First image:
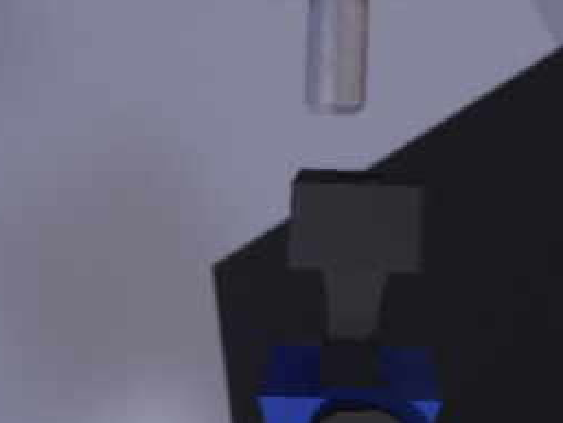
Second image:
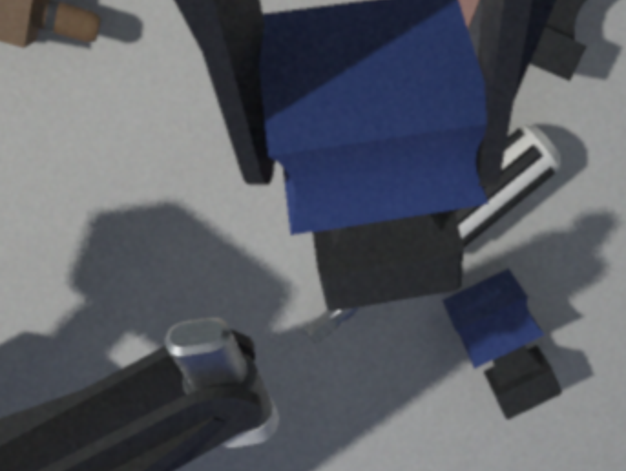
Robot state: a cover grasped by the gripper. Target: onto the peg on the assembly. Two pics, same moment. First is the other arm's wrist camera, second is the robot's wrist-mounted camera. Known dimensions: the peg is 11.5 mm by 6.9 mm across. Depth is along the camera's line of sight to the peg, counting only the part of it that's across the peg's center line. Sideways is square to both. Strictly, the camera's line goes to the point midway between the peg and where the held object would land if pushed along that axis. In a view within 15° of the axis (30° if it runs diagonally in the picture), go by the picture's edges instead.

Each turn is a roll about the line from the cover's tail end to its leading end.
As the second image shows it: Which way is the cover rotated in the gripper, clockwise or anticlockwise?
anticlockwise
